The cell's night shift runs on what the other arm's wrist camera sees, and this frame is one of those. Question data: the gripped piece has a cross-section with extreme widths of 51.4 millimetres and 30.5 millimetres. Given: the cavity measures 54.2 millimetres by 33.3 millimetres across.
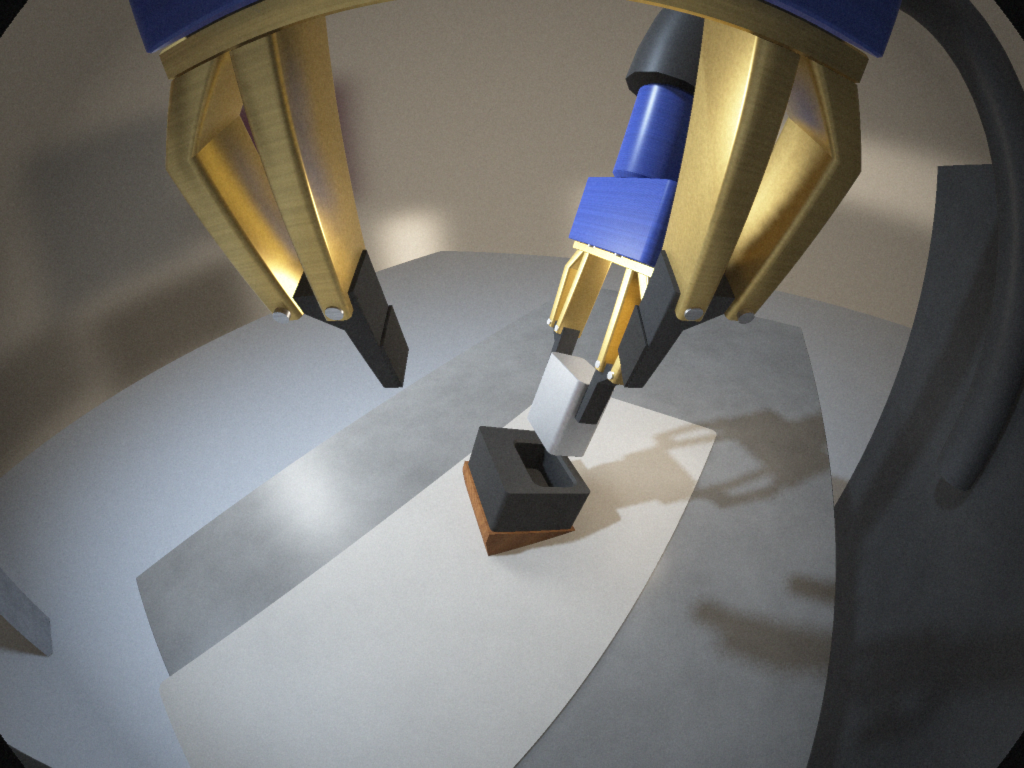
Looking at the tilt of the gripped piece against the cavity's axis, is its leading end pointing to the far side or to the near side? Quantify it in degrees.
Near side, 1 deg
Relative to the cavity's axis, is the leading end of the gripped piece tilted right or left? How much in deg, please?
Left, 1 deg
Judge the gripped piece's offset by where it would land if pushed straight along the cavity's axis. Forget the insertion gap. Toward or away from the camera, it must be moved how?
Toward the camera
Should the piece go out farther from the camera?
No
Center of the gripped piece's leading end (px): (554, 436)
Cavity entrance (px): (543, 461)
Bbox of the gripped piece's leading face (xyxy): [525, 416, 584, 457]
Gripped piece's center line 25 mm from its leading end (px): (566, 407)
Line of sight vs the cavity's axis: 58 deg
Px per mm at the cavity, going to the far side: 0.7
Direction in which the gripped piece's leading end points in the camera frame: [-0.30, 0.87, 0.38]
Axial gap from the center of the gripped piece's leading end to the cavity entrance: 19.3 mm
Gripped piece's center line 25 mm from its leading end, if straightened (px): (565, 407)
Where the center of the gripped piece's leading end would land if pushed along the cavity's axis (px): (545, 456)
